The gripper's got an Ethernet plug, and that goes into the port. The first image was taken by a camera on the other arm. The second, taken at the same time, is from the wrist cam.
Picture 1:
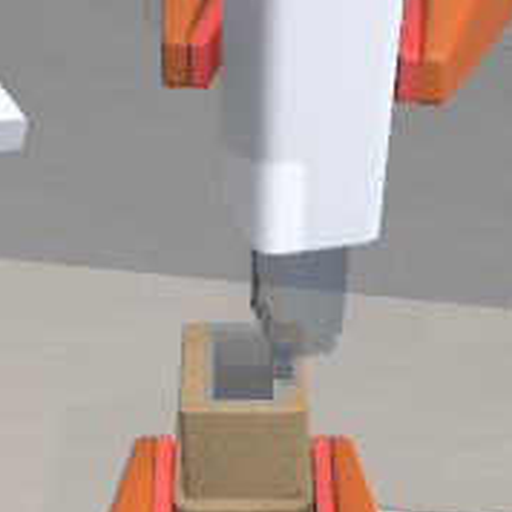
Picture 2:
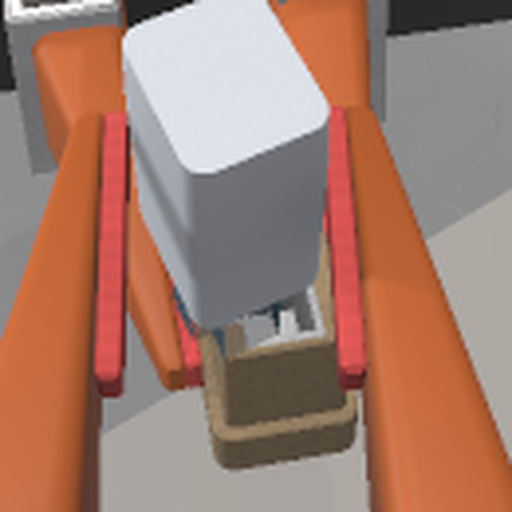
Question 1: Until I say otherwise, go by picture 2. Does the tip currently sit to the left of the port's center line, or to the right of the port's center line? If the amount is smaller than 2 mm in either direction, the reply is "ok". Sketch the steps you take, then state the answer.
Tip at (229, 302), port at (275, 288)
Gap along the axis ≈ 3.0 mm
Pushed straight in, it lands at (229, 316)
Its miss has a component of 45.7 px to the left
Scale that way ≈ 8.85 px/mm
Offset = 45.7 / 8.85 = 5.2 mm
=> Left
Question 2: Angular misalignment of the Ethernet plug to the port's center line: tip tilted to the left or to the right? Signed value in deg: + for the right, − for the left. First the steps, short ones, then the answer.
Tip at (229, 302)
30 mm back along its center line: (225, 167)
If it were straight, that would be at (223, 131)
The difference has a component of 3.0 px to the right
At about 10.56 px/mm, that's 3.0 / 10.56 = 0.3 mm
Its tail end leans asin(0.3 / 30) = 1° that way, so its tip points to the left
=> -1
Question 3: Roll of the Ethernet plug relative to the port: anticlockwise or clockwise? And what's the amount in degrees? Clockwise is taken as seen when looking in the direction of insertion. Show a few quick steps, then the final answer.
Across its tip, its midline runs from (193, 318) to (264, 286)
Matched to the port, that would run from (190, 309) to (268, 295)
So it's rolled about 15° anticlockwise
=> Anticlockwise, 15°
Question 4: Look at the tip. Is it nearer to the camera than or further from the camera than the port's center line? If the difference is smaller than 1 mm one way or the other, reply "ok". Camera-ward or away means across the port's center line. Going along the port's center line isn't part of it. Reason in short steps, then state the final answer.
Picture 2: tip at (229, 302), port at (275, 288)
Picture 1: tip at (291, 329), port at (242, 363)
Let g be the gap along the axis, d the offset away from picture 2's camera, and s the offset to the right in picture 2
s ≈ -5.2 mm
In picture 2 it looks -1.5 mm out along the axis: 0.54 g + 0.84 d + 0.02 s = -1.5
In picture 1 it looks 4.0 mm out along the axis: 0.72 g - 0.68 d + 0.12 s = 4.0
Solving: g = 3.0 mm, d = -3.6 mm
=> Nearer
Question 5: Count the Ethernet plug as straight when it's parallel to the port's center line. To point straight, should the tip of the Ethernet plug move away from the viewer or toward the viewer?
toward
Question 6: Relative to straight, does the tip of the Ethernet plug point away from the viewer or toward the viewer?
away
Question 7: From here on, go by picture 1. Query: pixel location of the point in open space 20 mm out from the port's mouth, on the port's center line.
(242, 224)
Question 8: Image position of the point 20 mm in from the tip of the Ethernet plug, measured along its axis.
(298, 173)
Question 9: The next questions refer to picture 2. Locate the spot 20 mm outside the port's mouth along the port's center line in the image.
(275, 182)
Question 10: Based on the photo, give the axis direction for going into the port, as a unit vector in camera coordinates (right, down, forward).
[0.02, 0.72, 0.70]
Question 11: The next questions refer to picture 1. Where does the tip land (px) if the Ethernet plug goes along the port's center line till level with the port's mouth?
(290, 348)
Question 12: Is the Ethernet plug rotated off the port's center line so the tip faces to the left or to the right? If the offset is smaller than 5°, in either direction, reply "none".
none
